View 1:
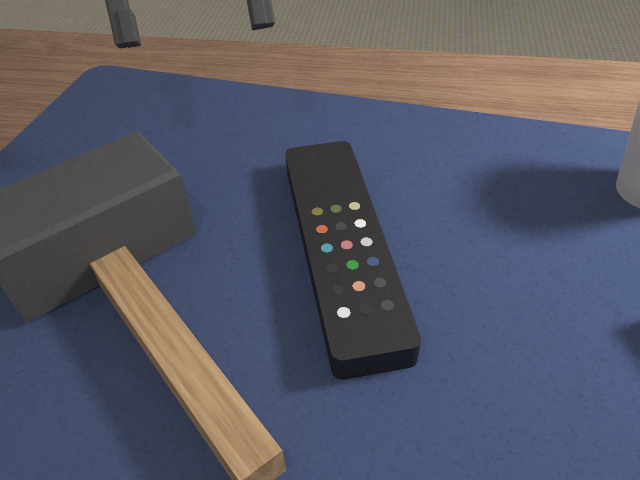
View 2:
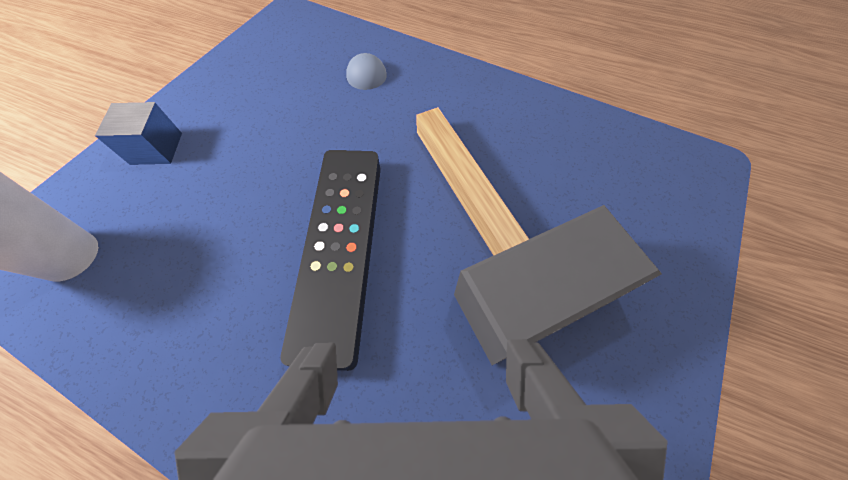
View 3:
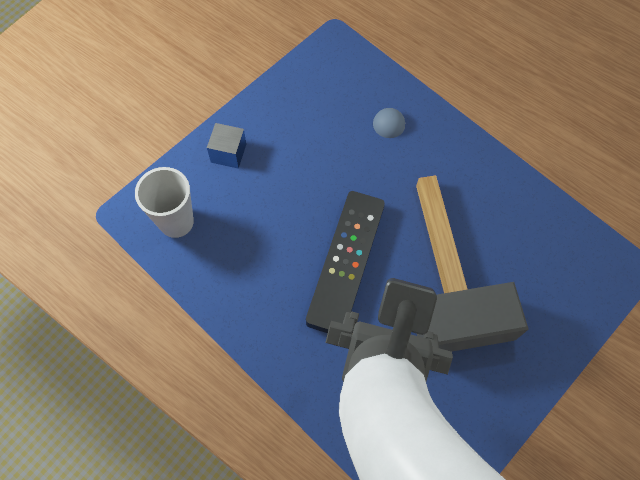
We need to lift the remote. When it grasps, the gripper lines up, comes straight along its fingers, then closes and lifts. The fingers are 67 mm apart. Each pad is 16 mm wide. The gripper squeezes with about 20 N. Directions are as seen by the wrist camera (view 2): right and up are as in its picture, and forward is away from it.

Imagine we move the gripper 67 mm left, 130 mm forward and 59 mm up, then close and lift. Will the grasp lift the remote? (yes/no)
yes

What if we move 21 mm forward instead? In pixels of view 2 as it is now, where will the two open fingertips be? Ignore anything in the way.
[348, 347] and [494, 345]

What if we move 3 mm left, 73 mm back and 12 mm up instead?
[214, 447] and [586, 439]

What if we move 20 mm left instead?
[286, 364] and [456, 361]
